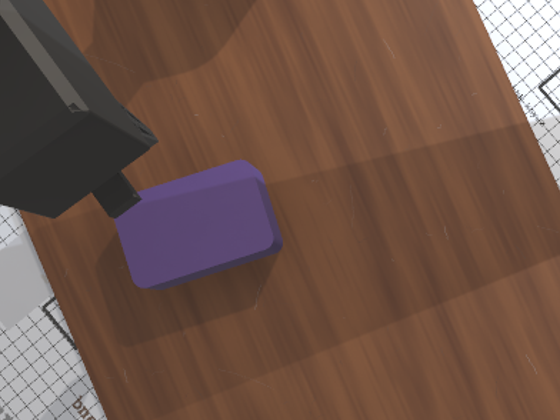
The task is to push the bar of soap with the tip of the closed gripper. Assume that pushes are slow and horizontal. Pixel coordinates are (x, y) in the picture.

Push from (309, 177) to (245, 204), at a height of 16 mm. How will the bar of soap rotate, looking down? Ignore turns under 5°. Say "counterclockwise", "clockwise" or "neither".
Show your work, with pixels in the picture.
In the picture, it goes mostly left.
The center of mass is at (199, 226).
The push's line passes through the center of mass.
Pushing left, through the center of mass, slides it with almost no turn.
Answer: neither
